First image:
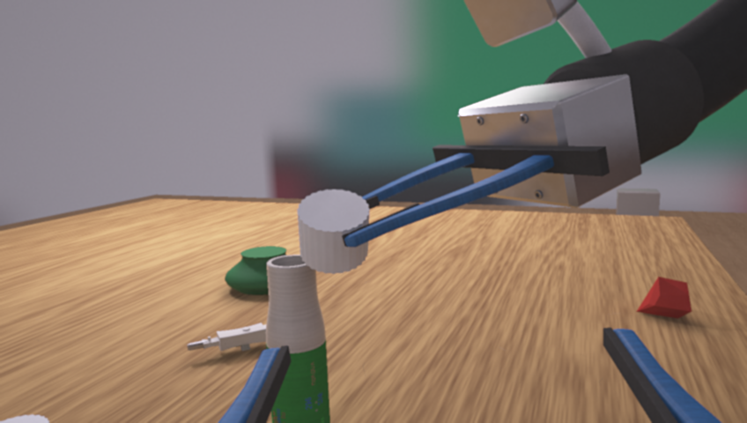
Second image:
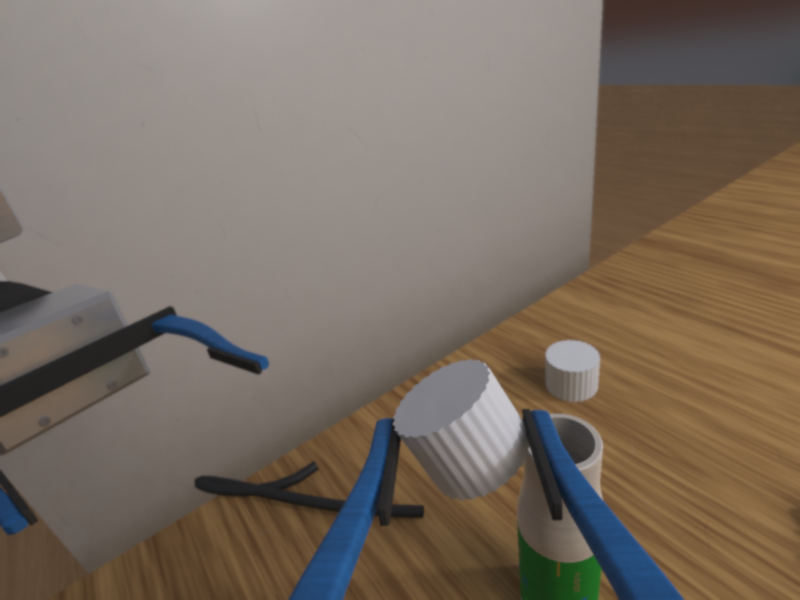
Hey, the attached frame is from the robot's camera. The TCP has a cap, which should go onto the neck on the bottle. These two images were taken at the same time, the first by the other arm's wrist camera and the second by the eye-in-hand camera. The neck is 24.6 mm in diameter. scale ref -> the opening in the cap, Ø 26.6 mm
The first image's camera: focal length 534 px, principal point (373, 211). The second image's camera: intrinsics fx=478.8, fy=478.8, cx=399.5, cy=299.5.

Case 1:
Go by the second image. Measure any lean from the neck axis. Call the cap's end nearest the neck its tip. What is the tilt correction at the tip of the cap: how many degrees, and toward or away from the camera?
6° away from the camera
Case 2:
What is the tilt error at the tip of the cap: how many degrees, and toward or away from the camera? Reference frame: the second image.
6° toward the camera
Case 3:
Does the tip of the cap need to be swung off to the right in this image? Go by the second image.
No.
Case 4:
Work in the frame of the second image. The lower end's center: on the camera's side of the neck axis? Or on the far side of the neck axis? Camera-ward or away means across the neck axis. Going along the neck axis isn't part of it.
Camera's side
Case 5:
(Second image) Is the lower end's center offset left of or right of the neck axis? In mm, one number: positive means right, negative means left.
-24.6
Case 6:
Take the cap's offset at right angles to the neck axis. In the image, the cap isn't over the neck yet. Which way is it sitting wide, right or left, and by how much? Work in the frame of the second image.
Left, 24.6 mm
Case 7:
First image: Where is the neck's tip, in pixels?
(291, 260)
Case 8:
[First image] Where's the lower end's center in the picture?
(334, 250)
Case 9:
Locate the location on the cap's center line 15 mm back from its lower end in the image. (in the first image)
(333, 225)
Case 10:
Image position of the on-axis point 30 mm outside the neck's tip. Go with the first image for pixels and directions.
(287, 202)
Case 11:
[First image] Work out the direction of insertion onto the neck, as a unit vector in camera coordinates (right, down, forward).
[0.03, 0.98, 0.18]
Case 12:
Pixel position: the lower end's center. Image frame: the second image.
(481, 455)
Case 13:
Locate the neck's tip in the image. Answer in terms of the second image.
(561, 439)
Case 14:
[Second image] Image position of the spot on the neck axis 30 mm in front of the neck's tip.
(563, 368)
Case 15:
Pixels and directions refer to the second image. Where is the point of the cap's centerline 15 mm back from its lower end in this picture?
(456, 419)
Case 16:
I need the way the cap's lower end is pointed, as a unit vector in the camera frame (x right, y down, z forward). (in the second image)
[0.54, 0.80, 0.26]
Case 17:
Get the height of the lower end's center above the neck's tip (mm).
9.1
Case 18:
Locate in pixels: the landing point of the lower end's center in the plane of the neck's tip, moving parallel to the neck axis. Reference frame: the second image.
(483, 475)
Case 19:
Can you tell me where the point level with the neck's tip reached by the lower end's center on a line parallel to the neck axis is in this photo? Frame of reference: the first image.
(335, 269)
